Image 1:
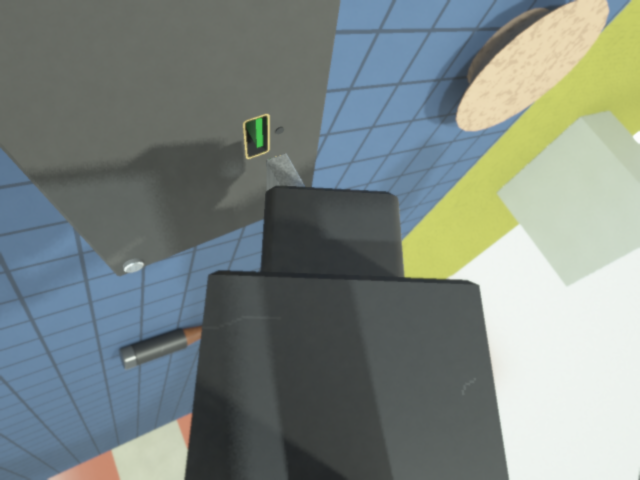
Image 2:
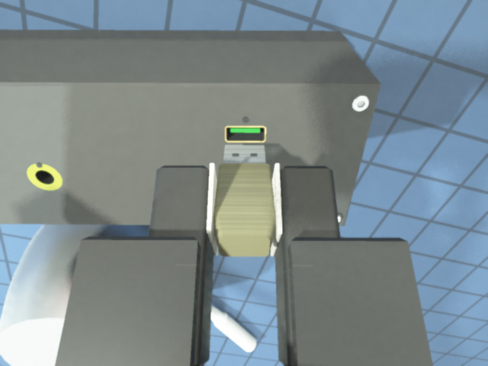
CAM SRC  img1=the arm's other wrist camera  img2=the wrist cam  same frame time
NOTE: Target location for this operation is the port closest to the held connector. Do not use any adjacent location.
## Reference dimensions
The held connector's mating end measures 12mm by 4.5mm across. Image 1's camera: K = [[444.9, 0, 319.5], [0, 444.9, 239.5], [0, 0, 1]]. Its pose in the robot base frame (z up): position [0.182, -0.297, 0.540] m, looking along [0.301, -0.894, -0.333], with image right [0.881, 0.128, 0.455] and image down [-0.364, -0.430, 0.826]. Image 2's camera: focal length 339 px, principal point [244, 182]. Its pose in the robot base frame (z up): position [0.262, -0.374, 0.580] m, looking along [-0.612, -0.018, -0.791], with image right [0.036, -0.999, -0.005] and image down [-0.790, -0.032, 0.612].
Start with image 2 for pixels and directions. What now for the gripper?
It's lined up and straight, so slide it straight in.
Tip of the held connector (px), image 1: [275, 172]
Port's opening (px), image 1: [257, 137]
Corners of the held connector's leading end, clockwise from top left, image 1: [265, 159], [286, 152], [284, 183], [266, 190]
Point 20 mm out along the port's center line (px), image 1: [297, 210]
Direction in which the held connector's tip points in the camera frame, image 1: [-0.45, -0.83, 0.33]
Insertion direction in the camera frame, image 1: [-0.45, -0.83, 0.33]
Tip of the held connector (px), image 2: [244, 150]
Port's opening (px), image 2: [245, 134]
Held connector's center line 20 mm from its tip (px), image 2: [244, 192]
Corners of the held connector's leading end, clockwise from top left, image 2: [224, 144], [264, 144], [264, 157], [225, 157]
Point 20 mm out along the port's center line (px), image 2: [245, 169]
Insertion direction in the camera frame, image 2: [0.01, -0.61, 0.79]
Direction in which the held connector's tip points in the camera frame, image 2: [0.00, -0.61, 0.79]
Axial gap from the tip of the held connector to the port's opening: 10.0 mm
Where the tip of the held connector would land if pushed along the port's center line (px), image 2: [244, 134]
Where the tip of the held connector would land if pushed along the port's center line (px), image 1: [256, 137]
